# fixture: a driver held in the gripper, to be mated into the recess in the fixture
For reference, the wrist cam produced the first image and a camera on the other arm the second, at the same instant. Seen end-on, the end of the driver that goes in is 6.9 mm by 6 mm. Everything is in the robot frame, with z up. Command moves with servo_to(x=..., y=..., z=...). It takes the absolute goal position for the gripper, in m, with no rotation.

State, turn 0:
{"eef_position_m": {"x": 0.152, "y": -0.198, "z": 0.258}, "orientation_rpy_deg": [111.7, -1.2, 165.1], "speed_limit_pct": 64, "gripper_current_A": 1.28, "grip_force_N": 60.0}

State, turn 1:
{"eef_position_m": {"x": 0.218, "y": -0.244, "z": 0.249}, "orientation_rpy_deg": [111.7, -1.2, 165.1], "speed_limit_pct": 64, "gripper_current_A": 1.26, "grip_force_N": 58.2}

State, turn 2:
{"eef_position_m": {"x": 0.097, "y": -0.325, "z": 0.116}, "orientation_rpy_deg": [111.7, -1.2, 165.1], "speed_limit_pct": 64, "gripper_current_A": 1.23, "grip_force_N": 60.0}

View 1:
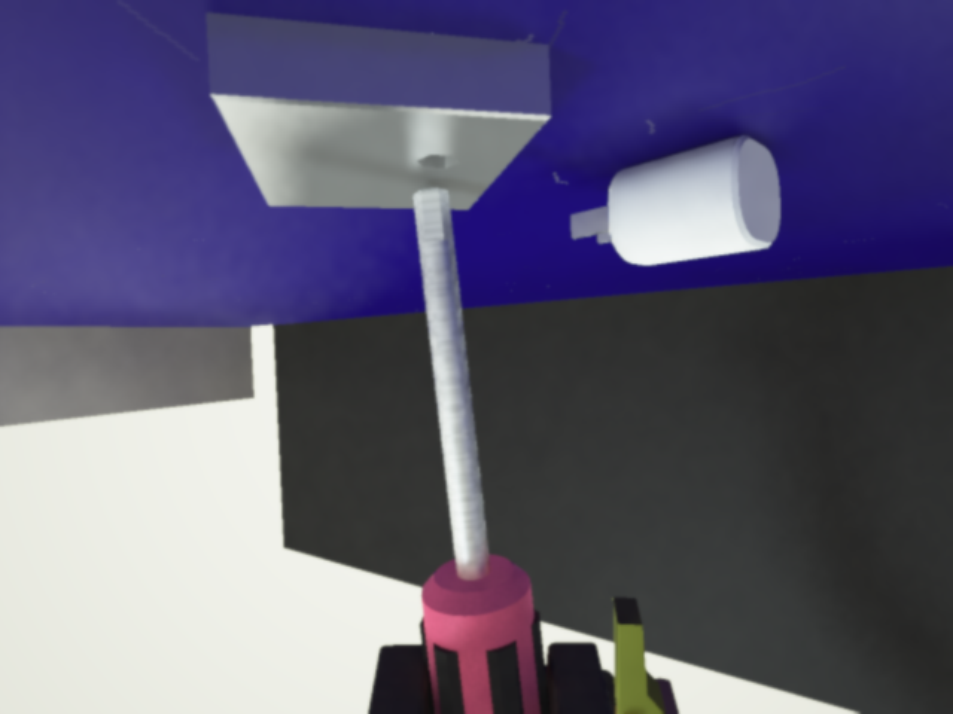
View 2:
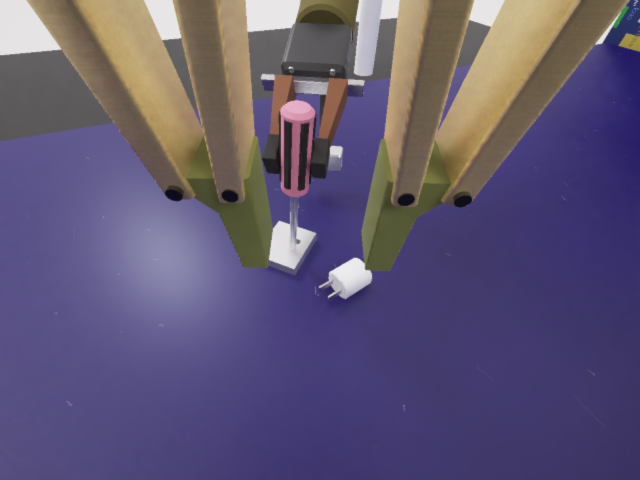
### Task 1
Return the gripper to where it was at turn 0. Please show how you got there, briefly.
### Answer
Now at {"x": 0.097, "y": -0.325, "z": 0.116}
Move by {"x": 0.055, "y": 0.127, "z": 0.142}
x: 0.097 + 0.055 = 0.152
y: -0.325 + 0.127 = -0.198
z: 0.116 + 0.142 = 0.258
=> servo_to(x=0.152, y=-0.198, z=0.258)
